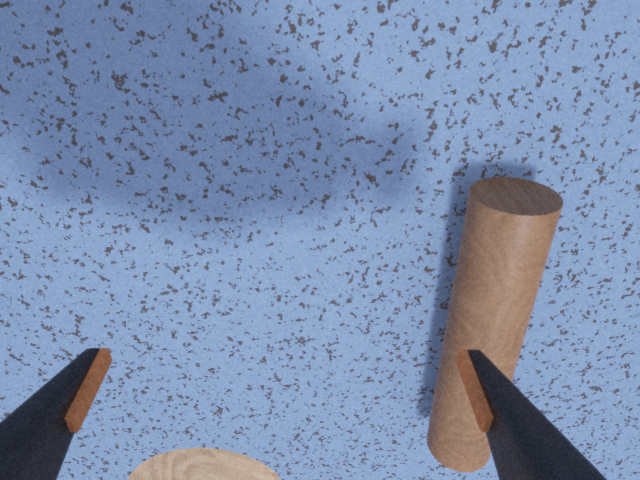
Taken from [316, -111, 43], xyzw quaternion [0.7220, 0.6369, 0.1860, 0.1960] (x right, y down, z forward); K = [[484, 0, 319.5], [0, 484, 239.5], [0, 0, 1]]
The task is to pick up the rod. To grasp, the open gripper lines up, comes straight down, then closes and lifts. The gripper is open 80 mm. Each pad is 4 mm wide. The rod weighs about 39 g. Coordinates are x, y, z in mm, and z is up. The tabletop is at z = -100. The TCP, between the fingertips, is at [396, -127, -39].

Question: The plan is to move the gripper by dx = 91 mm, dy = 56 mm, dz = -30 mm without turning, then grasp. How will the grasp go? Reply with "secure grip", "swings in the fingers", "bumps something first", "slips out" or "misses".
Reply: misses

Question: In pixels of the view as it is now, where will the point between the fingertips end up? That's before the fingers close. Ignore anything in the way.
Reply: [474, 457]

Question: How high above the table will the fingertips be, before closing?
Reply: 31 mm
